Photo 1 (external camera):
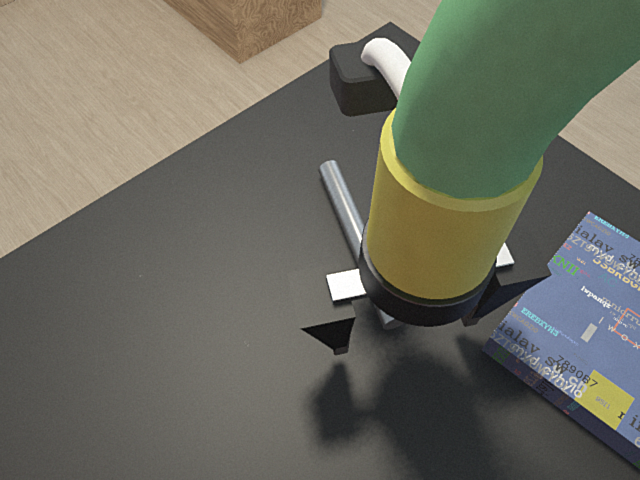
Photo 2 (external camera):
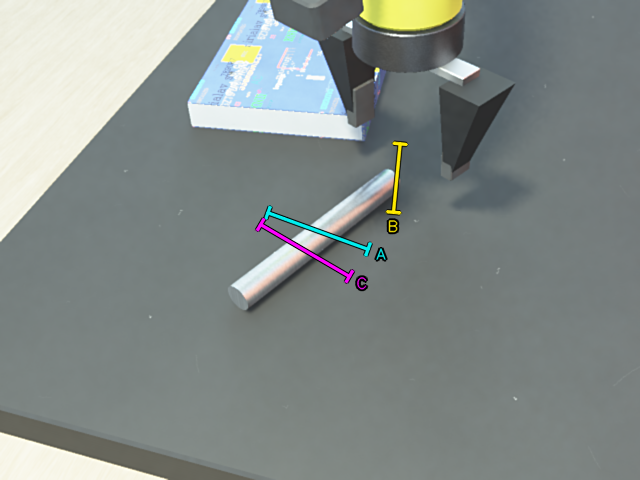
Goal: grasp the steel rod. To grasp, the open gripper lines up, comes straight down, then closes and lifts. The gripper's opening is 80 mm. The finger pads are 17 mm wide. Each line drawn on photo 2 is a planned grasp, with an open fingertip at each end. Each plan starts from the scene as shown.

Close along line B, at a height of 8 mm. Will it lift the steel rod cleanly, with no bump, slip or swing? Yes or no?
No

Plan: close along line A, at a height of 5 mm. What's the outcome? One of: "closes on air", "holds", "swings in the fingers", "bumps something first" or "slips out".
holds
